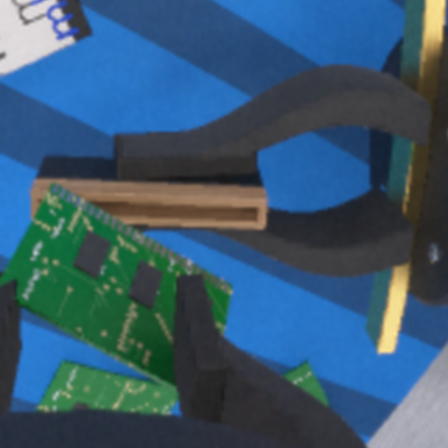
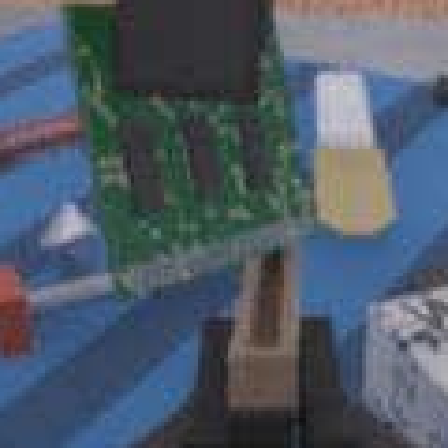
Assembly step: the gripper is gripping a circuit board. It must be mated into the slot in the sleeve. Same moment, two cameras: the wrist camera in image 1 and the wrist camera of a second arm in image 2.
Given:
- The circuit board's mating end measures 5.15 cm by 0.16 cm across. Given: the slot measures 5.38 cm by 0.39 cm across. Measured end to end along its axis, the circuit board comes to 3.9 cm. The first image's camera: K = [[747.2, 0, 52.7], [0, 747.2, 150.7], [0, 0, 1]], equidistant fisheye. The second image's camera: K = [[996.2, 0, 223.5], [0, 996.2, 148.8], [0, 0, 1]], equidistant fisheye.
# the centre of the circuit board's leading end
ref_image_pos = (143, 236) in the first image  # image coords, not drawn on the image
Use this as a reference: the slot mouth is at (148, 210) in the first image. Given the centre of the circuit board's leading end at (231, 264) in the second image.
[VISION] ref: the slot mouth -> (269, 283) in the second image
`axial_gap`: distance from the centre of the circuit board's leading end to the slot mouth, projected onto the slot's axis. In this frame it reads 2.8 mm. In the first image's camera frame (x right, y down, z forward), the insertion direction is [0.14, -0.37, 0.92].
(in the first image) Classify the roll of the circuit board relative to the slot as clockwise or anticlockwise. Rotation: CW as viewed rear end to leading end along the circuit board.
clockwise
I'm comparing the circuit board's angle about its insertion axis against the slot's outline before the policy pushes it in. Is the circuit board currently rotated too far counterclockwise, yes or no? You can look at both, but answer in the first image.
No.
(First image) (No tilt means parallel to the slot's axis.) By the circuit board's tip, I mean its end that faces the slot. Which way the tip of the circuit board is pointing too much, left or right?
It points too much to the right.
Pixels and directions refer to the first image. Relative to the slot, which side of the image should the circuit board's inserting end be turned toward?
Left
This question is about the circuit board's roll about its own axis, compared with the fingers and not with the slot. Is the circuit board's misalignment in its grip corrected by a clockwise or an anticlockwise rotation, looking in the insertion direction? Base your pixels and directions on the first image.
Anticlockwise
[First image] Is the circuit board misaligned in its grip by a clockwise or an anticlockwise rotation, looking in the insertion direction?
Clockwise
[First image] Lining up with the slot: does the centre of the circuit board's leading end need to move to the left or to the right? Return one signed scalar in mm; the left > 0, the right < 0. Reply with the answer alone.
-0.7
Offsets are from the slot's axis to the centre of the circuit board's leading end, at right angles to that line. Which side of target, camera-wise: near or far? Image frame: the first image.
Far.
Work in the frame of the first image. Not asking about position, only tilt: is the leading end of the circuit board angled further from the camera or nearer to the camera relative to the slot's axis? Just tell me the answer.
nearer
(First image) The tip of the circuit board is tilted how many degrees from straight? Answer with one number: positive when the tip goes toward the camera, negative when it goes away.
+11°
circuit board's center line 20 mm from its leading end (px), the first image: (125, 291)
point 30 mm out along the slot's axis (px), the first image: (144, 274)
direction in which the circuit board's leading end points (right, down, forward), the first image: [0.30, -0.52, 0.80]
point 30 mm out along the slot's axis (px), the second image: (266, 79)
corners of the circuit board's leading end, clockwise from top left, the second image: (119, 300), (308, 237), (316, 236), (128, 299)
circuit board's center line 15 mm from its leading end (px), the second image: (211, 164)
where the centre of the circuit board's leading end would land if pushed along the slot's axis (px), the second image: (231, 282)
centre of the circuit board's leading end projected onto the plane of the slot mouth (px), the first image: (143, 230)
